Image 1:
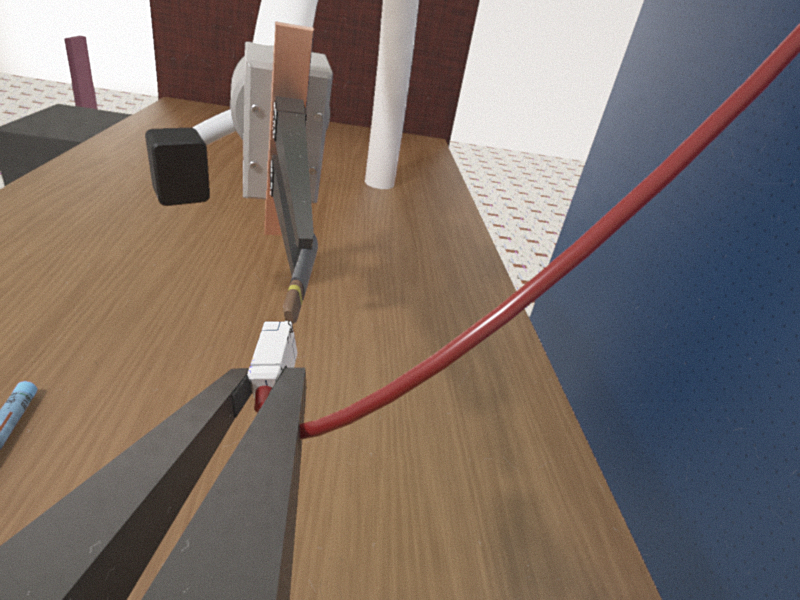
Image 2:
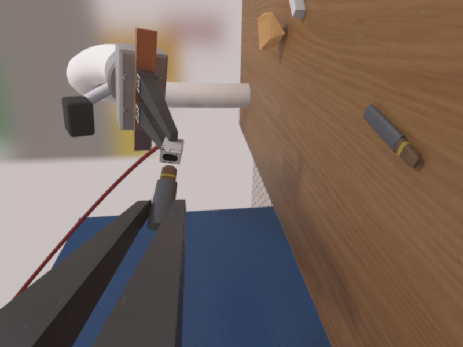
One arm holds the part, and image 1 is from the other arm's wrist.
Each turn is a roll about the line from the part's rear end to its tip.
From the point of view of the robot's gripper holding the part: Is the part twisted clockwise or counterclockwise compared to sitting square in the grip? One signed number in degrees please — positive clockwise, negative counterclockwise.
14
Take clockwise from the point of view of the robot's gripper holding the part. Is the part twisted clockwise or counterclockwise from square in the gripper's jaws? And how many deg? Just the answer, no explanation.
clockwise, 14 degrees
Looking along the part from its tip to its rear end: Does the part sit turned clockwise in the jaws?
no
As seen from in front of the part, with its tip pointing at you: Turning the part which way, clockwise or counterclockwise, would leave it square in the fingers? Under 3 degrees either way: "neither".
clockwise
